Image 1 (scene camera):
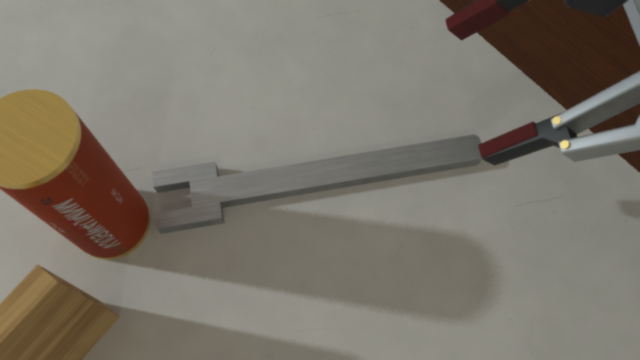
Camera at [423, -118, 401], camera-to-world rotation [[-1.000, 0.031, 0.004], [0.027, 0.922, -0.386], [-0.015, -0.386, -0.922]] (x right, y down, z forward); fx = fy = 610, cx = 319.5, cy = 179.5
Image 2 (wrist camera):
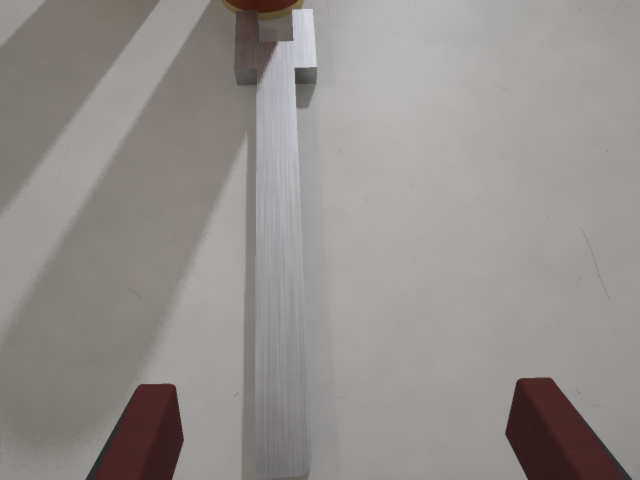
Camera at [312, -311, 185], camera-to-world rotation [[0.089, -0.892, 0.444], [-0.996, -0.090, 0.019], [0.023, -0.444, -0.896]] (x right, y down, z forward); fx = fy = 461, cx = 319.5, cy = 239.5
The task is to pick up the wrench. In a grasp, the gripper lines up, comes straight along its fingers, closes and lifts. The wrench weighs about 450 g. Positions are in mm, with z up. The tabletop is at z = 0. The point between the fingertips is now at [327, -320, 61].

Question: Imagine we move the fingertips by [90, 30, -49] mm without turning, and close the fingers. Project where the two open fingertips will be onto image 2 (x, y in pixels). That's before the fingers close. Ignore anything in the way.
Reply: [185, 199] and [378, 198]

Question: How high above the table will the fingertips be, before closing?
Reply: 12 mm

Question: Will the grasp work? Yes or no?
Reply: Yes

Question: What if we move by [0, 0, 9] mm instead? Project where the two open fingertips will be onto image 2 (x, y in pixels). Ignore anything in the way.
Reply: [170, 408] and [525, 402]
